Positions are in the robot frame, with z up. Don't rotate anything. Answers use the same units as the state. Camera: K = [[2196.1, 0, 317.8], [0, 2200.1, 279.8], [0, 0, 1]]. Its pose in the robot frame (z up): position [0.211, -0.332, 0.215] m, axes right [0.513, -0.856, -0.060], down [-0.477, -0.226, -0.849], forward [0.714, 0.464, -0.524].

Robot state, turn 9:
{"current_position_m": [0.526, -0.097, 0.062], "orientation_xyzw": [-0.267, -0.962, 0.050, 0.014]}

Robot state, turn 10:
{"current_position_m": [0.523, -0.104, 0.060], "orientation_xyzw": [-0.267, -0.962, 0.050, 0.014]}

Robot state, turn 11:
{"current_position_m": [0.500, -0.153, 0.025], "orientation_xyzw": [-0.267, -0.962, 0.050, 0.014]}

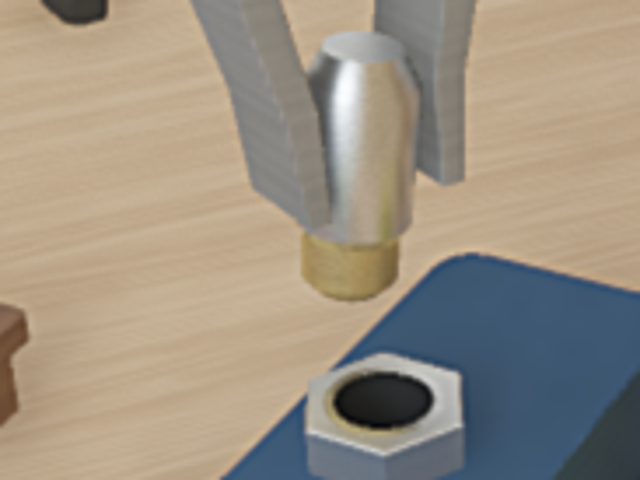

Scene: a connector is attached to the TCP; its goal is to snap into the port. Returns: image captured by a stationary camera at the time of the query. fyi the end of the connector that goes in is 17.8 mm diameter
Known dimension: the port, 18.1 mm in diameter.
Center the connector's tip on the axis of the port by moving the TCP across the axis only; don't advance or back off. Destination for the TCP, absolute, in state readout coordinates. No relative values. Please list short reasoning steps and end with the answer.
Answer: Now at [0.500, -0.153, 0.025]
Move by [-0.016, -0.016, 0.000]
x: 0.500 - 0.016 = 0.484
y: -0.153 - 0.016 = -0.169
z: 0.025 + 0.000 = 0.025
Answer: [0.484, -0.169, 0.025]

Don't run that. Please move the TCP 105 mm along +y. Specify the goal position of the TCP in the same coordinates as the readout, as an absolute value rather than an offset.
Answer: [0.500, -0.048, 0.025]
